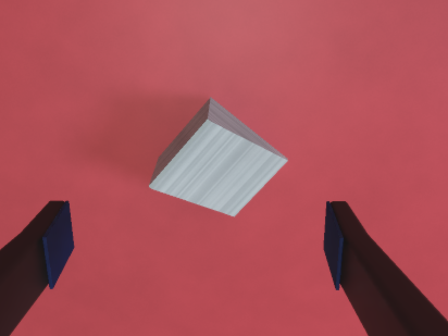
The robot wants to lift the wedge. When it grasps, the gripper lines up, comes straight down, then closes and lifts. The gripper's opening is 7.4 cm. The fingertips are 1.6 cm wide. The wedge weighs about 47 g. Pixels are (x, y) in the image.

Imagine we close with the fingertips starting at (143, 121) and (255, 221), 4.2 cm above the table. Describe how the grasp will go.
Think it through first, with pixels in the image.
Way in: clear.
Between the pads: nothing. They close 0.6 cm short of it.
Answer: The fingers miss it, and close on air.
